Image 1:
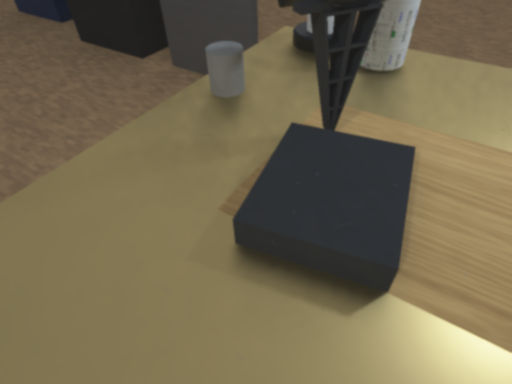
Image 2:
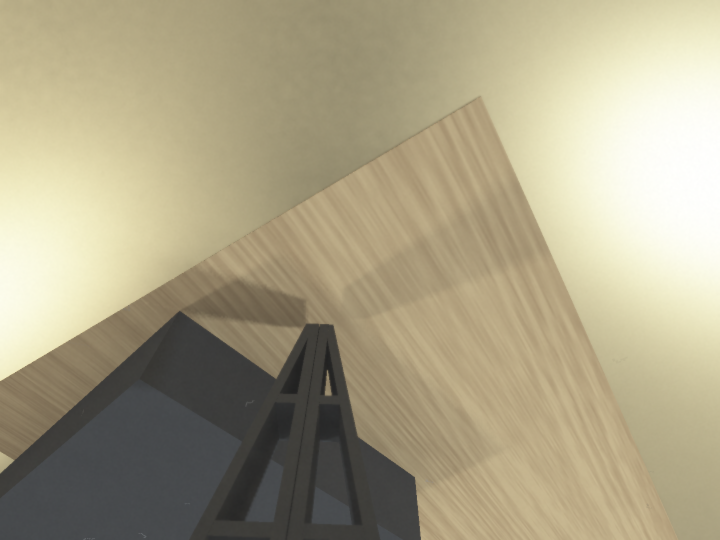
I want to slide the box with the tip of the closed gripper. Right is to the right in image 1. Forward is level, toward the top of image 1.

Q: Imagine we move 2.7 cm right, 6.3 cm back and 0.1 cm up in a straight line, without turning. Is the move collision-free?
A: No
